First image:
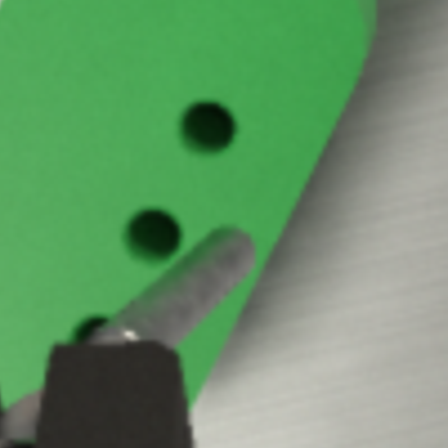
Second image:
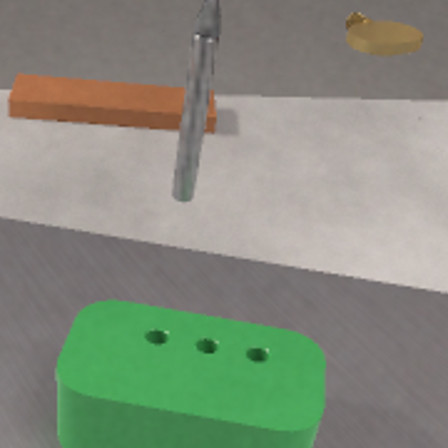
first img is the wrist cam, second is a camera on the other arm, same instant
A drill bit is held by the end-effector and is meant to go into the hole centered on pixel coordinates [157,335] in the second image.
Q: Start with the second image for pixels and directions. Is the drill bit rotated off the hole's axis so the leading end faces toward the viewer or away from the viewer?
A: Away

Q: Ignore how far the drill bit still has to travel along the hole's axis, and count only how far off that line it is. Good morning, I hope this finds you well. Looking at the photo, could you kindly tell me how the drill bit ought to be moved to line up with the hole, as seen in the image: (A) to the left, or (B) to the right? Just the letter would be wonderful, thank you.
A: A

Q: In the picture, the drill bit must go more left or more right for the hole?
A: More left

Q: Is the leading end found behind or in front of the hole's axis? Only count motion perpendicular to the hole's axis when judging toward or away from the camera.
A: Behind

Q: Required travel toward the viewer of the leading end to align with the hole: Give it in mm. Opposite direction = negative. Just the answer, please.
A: 5.7

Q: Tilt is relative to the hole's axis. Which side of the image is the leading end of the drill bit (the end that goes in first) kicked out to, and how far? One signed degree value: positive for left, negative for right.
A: 2°

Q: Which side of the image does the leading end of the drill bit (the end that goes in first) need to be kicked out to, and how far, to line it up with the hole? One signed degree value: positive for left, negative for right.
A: -2°
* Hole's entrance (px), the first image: [207, 129]
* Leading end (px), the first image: [229, 252]
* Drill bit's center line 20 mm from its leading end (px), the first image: [148, 329]
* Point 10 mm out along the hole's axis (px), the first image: [189, 153]
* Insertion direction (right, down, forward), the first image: [-0.05, -0.06, 1.00]
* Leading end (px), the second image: [182, 196]
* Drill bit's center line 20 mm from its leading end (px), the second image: [199, 83]
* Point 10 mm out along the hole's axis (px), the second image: [161, 291]
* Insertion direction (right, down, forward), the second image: [-0.09, 0.73, 0.68]
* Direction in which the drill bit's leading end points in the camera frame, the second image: [-0.11, 0.65, 0.75]
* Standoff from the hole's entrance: 25.5 mm
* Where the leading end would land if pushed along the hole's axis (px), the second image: [169, 317]
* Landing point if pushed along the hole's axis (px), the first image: [269, 177]

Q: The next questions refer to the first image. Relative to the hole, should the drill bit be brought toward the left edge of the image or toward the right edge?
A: It should be brought toward the left edge.

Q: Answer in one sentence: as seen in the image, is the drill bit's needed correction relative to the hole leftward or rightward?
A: Its needed correction is leftward.
